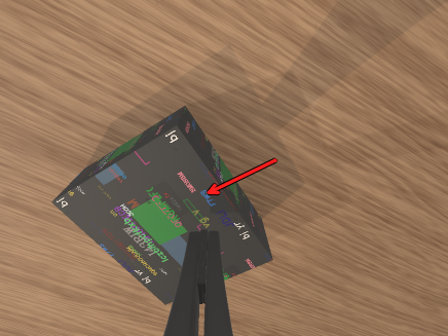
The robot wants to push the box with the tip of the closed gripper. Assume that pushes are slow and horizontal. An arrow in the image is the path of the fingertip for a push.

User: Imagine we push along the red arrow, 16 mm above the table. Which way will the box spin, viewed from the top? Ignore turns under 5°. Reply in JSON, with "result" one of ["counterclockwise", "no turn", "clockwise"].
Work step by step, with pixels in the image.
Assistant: The push goes from [275, 160] to [209, 192].
In the image, it goes mostly left.
The center of mass is at [174, 211].
The push's line passes through the center of mass.
Pushing left, through the center of mass, slides it with almost no turn.
Answer: {"result": "no turn"}
